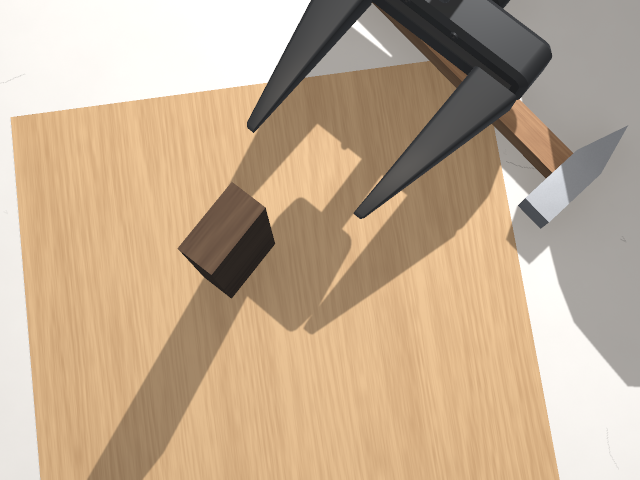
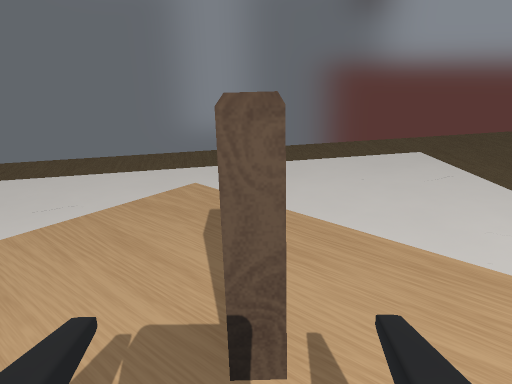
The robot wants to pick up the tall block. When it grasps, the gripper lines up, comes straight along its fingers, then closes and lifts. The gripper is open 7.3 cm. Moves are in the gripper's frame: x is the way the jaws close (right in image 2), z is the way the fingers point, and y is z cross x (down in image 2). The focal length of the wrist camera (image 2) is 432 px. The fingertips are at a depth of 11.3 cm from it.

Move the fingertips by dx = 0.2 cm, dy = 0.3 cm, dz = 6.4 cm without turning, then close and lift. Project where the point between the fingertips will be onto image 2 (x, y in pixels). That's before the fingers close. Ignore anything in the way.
(251, 232)

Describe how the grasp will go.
It's held firmly, and lifts cleanly.

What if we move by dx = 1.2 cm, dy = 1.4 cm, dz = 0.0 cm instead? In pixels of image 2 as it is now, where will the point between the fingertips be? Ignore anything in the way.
(280, 365)

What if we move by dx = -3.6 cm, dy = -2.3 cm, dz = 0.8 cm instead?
(97, 230)

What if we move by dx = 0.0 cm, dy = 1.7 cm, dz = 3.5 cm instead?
(244, 303)

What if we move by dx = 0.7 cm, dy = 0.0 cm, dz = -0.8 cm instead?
(260, 339)

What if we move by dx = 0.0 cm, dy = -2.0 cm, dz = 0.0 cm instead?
(231, 251)

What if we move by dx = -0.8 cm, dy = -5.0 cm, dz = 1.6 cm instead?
(202, 121)
